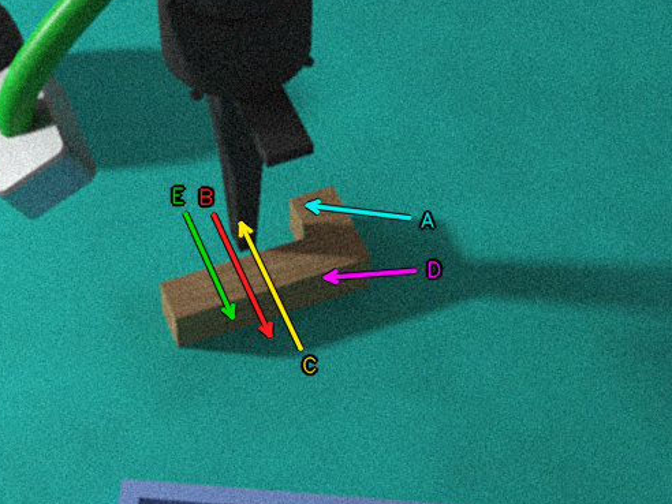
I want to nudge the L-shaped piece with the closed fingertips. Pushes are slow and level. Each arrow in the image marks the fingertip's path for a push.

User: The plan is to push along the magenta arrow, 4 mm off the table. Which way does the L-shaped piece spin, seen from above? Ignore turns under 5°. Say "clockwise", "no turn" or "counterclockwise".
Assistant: no turn
